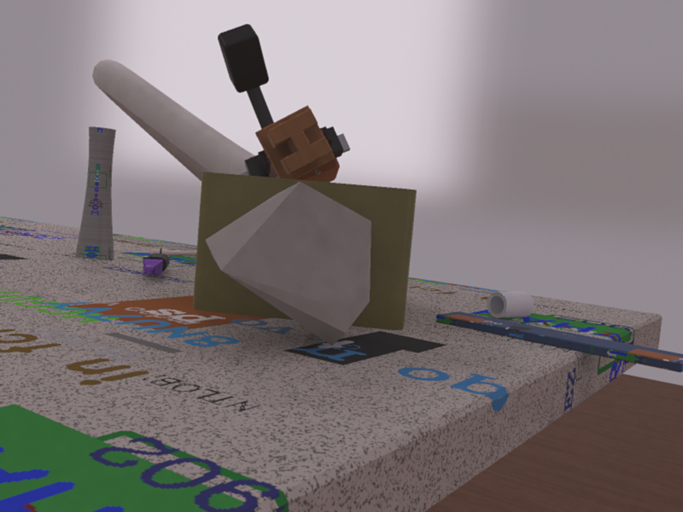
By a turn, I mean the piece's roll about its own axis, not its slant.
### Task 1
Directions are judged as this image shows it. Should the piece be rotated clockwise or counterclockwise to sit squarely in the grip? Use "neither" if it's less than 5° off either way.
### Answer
clockwise
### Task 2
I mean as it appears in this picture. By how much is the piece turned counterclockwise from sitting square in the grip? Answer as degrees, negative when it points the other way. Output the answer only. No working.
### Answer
6.3
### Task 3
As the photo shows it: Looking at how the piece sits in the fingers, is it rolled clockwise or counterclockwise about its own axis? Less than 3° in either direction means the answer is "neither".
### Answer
counterclockwise
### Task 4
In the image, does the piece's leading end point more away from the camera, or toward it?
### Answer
toward
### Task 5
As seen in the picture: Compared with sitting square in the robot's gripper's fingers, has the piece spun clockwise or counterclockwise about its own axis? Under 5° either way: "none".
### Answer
counterclockwise
